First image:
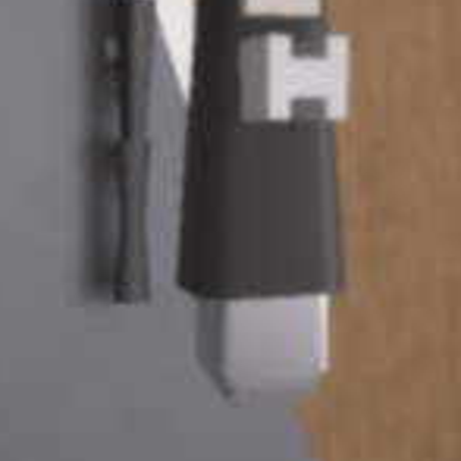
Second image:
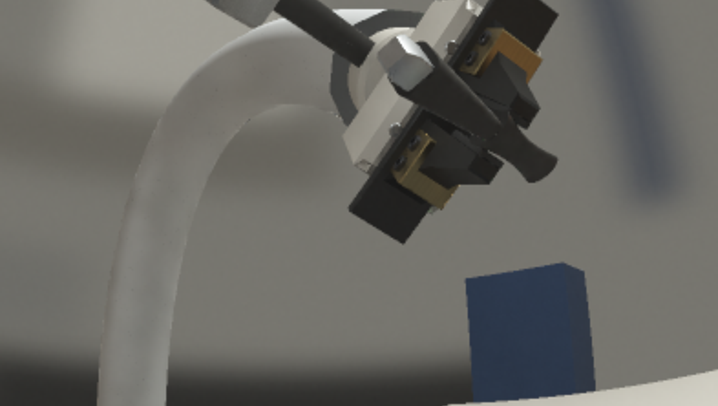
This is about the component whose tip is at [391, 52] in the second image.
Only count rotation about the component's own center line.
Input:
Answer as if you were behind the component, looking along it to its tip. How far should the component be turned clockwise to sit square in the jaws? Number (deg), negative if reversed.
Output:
19
